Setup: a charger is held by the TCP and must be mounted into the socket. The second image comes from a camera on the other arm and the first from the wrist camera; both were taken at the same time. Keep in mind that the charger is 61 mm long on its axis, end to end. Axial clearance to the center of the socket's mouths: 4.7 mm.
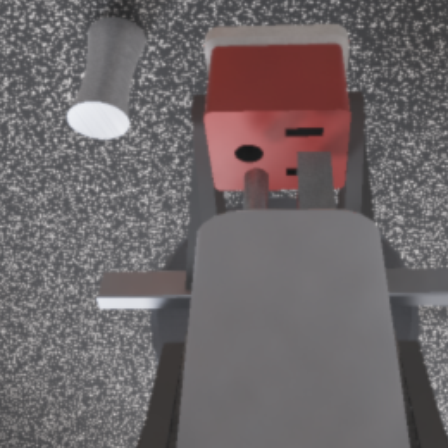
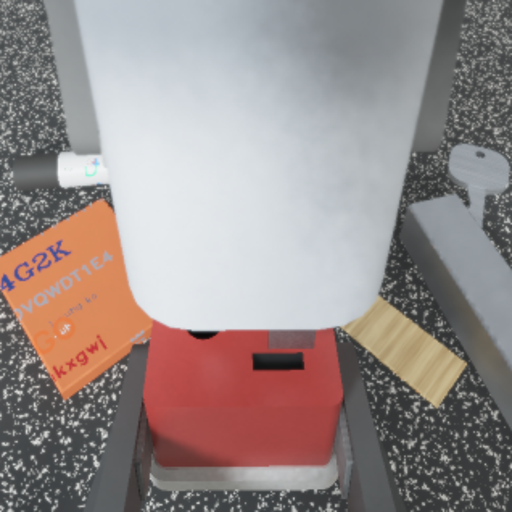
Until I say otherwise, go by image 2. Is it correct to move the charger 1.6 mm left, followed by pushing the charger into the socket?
Yes. It's already straight, so go ahead.
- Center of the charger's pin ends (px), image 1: [286, 173]
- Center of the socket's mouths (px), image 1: [278, 153]
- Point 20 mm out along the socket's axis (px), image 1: [279, 243]
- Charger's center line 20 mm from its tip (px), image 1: [288, 269]
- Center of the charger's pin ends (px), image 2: [252, 304]
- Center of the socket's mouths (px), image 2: [242, 321]
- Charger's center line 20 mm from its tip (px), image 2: [253, 211]
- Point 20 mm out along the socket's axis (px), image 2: [241, 233]
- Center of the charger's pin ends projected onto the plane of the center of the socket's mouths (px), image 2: [252, 323]
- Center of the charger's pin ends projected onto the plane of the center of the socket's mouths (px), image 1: [286, 154]
